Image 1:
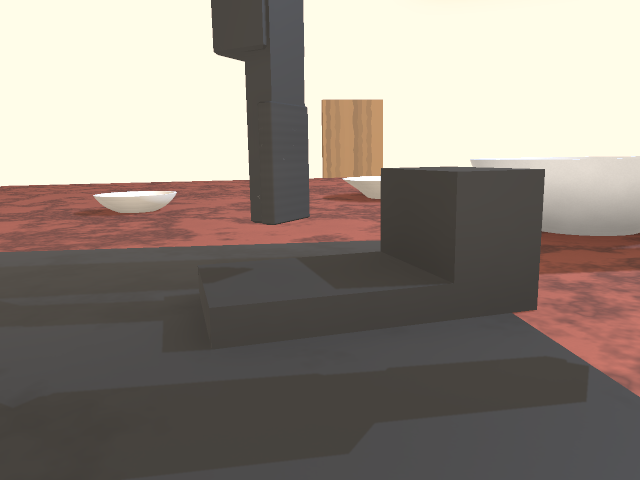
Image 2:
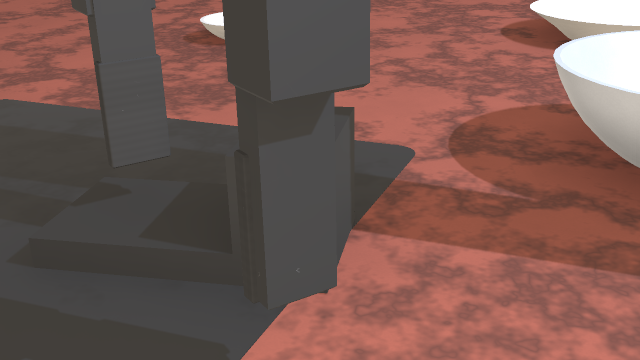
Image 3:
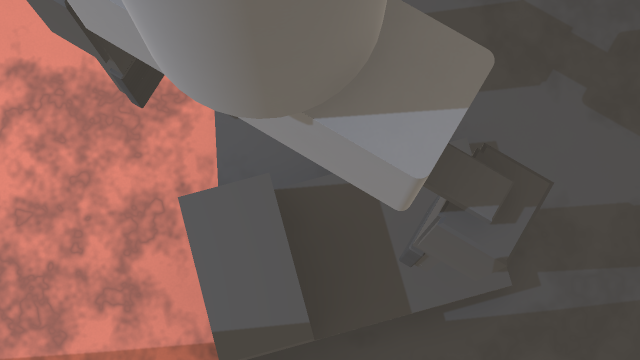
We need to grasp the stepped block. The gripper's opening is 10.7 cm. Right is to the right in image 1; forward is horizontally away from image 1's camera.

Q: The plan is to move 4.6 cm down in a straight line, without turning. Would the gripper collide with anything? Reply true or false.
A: true
